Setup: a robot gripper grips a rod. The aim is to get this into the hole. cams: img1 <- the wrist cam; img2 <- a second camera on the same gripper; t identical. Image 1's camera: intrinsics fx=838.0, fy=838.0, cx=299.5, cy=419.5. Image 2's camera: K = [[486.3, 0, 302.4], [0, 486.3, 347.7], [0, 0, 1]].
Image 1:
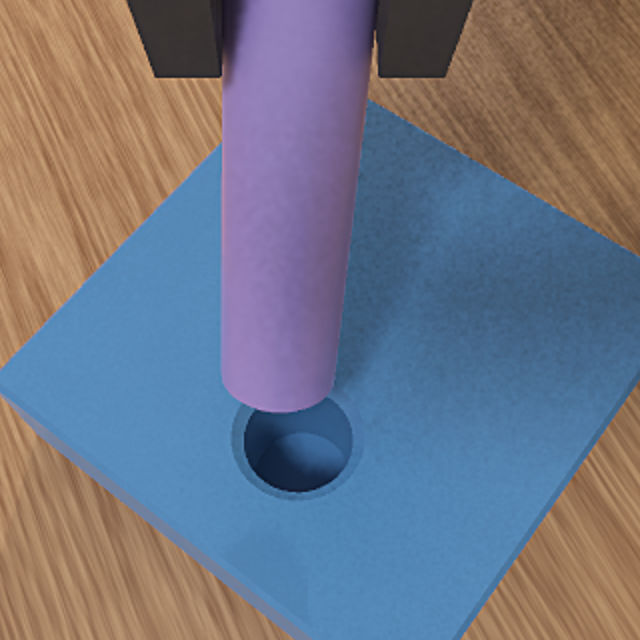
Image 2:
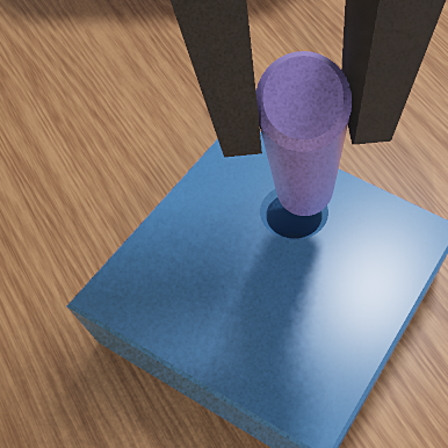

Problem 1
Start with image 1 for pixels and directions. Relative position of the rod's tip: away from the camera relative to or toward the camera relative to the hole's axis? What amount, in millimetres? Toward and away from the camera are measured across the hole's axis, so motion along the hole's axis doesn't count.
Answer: Away, 3.5 mm
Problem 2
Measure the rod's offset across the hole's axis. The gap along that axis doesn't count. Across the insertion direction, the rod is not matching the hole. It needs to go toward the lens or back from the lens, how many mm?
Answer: Toward the lens, 3.5 mm.
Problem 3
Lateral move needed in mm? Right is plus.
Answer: 2.1 mm
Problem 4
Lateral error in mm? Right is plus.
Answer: -2.1 mm
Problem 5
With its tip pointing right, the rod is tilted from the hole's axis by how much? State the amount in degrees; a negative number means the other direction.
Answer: -8.1
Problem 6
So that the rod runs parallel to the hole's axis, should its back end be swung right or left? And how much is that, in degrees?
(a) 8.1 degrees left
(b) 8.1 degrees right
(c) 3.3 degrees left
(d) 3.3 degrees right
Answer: a
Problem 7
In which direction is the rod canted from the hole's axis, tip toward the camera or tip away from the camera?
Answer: Toward
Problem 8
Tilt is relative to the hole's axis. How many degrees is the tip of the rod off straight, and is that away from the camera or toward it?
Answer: 26.3°, toward the camera
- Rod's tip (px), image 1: [277, 382]
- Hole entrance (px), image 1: [297, 435]
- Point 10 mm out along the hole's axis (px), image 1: [295, 412]
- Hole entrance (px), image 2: [294, 211]
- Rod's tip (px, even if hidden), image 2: [304, 187]
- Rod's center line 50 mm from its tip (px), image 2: [303, 116]
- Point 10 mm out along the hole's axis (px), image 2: [294, 188]
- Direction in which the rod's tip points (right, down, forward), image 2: [0.01, -0.07, 1.00]
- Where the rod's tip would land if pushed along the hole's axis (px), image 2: [303, 219]
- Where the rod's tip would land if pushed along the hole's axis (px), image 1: [282, 417]
